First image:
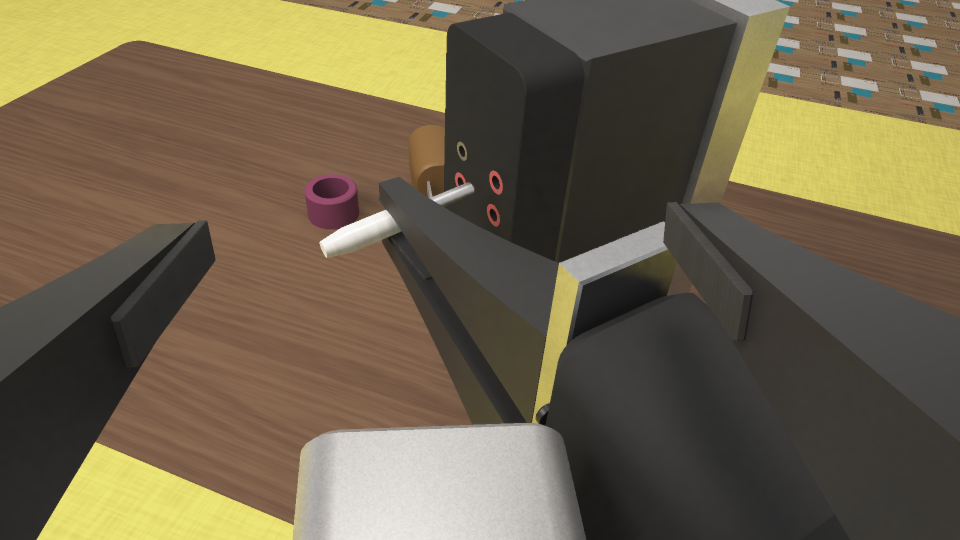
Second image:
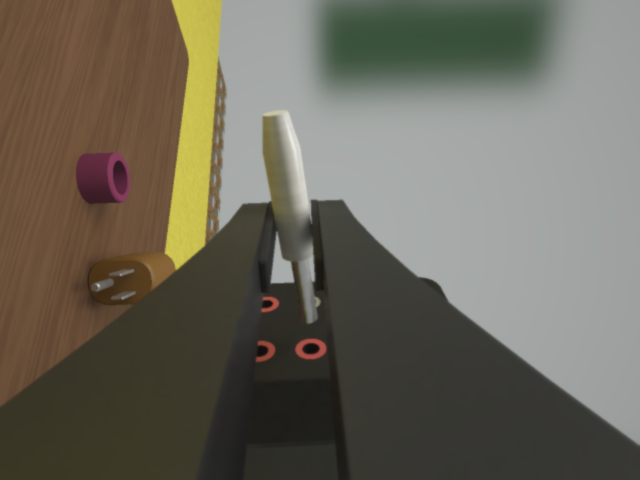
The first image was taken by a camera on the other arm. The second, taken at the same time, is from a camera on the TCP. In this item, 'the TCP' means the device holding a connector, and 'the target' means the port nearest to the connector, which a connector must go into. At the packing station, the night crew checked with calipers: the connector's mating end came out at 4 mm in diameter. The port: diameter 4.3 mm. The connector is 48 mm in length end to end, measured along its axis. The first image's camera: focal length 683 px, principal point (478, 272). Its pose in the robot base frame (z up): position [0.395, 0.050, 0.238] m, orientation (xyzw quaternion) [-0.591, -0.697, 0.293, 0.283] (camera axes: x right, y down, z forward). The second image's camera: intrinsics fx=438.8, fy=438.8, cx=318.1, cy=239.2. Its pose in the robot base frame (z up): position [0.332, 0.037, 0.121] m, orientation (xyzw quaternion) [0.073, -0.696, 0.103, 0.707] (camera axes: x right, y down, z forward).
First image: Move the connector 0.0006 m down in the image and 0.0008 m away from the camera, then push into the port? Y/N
No. That move goes the wrong way. Tilt the connector's back end 4 deg up in the image and 4 deg toward the camera, pivoting on its tip. Move the connector 0.0006 m down in the image and 0.0008 m toward the camera. Then slide it straight in.
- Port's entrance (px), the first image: (496, 182)
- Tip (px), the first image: (472, 187)
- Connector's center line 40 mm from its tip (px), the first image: (350, 238)
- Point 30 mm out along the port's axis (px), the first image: (407, 211)
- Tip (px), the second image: (309, 320)
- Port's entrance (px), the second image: (310, 348)
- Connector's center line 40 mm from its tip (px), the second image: (282, 154)
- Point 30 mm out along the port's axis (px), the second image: (305, 236)
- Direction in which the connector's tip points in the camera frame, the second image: [0.13, 0.89, 0.44]
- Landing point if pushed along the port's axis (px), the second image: (310, 345)
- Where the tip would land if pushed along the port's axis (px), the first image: (494, 180)
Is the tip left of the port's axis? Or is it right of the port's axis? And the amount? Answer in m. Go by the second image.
0.0000 m
